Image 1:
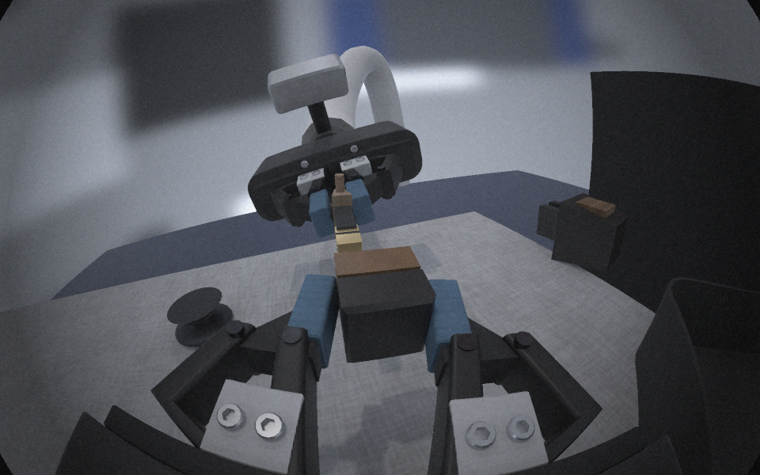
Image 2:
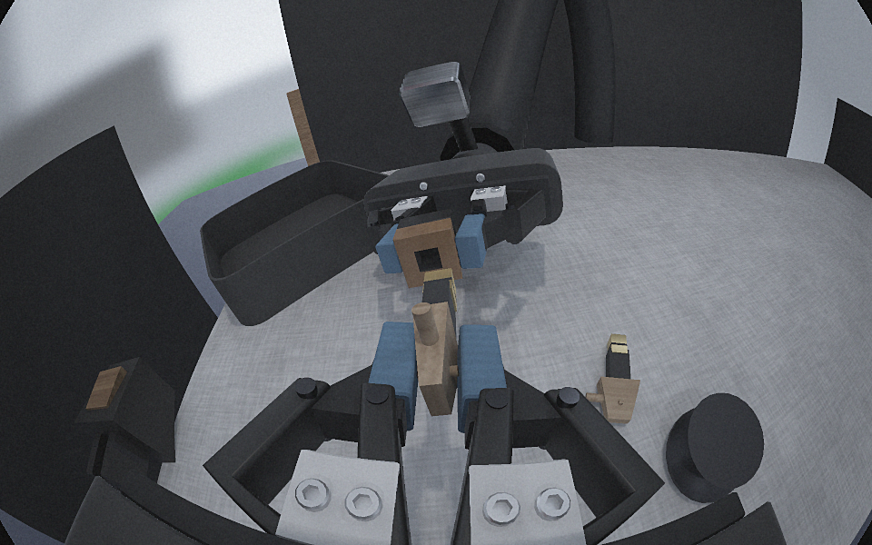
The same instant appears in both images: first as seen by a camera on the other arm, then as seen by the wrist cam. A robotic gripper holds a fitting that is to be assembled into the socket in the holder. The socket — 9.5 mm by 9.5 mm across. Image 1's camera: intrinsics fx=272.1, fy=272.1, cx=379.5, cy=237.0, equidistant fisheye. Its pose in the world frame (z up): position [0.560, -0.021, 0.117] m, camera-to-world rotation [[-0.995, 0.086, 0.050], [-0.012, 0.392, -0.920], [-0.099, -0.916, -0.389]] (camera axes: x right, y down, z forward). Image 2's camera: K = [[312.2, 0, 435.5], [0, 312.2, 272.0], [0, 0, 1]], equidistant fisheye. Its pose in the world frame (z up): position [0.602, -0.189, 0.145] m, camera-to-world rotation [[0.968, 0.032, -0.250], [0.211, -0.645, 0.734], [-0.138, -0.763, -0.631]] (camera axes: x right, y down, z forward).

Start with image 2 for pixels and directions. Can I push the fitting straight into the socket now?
No. Move the fitting 5.1 mm to the left and 1.0 mm further from the camera. Then guide it straight in.
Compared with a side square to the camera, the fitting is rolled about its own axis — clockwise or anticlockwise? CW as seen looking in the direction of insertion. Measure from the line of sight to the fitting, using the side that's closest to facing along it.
anticlockwise
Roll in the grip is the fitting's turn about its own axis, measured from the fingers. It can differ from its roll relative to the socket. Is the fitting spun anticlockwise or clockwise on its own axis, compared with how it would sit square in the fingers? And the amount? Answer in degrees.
13.1° anticlockwise
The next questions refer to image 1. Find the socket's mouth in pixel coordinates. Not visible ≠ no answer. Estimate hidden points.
(372, 278)
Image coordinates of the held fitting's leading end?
(350, 253)
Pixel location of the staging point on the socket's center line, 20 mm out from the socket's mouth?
(362, 245)
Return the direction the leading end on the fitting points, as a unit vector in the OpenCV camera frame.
[0.21, 0.52, -0.83]
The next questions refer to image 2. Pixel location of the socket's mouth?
(428, 260)
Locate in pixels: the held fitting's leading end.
(440, 280)
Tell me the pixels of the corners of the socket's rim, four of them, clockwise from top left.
(413, 251), (437, 247), (442, 268), (420, 272)
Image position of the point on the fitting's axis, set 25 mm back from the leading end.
(439, 327)
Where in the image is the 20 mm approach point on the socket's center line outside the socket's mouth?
(425, 287)
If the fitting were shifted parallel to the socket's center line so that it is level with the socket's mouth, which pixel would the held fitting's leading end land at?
(441, 258)
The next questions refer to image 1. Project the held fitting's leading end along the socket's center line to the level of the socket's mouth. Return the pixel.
(356, 281)
